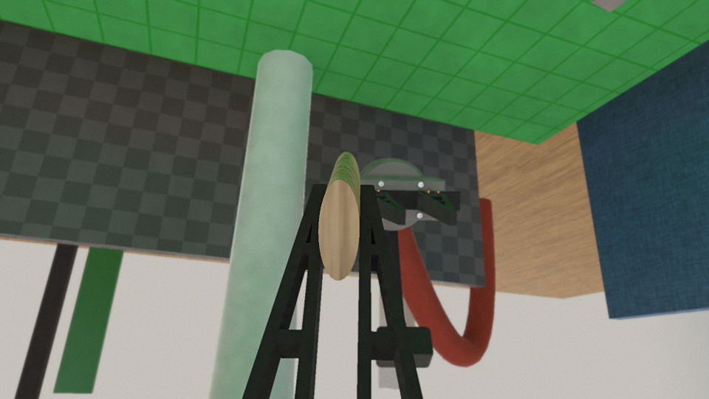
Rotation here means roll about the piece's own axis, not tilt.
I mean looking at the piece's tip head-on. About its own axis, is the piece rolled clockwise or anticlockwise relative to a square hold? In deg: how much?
anticlockwise, 1°
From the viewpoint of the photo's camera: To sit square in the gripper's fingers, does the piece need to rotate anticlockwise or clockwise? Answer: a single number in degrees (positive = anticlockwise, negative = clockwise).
1
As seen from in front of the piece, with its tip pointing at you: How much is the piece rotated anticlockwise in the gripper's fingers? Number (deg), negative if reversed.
1
